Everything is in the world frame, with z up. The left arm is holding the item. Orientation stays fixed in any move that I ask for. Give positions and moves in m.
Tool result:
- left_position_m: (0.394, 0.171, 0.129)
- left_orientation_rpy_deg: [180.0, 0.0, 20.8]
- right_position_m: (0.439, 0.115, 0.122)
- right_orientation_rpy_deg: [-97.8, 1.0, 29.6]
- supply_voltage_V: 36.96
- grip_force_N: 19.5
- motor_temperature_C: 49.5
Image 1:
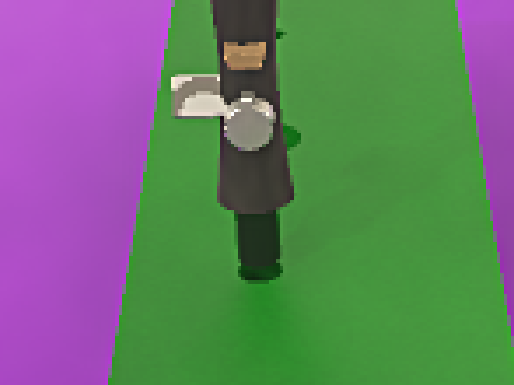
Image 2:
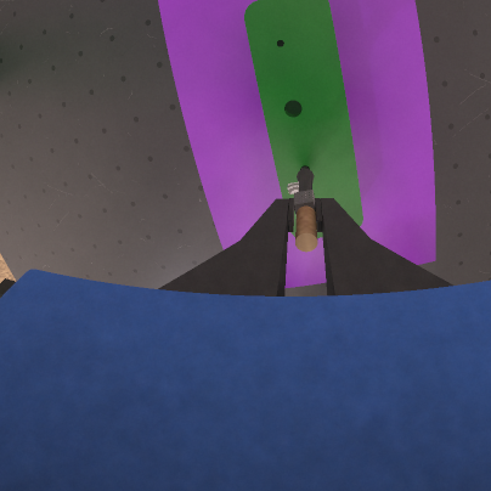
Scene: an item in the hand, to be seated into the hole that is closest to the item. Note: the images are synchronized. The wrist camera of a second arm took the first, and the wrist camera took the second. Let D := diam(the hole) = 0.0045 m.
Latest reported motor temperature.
49.5 C

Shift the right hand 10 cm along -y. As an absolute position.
(0.439, 0.015, 0.122)

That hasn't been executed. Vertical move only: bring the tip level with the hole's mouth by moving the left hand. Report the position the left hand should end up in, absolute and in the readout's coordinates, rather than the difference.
(0.394, 0.171, 0.127)
